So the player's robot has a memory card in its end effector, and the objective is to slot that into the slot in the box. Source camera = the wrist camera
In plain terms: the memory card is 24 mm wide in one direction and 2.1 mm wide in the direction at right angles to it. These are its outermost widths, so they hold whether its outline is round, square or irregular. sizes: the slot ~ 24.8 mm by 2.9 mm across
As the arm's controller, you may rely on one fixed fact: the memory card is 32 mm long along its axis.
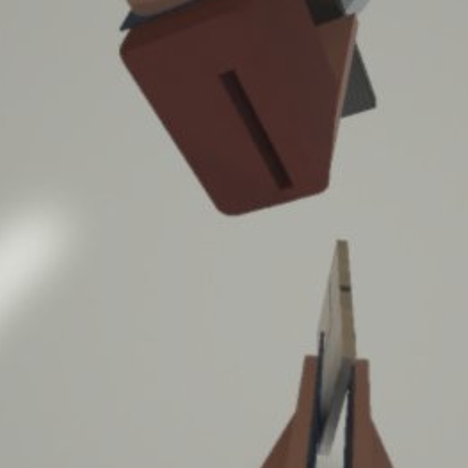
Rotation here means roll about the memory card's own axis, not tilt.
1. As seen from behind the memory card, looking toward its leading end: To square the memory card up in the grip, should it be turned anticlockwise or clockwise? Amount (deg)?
anticlockwise, 7°

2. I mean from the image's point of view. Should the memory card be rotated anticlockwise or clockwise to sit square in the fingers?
anticlockwise

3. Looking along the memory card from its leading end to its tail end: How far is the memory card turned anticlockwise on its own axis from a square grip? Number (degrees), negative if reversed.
7
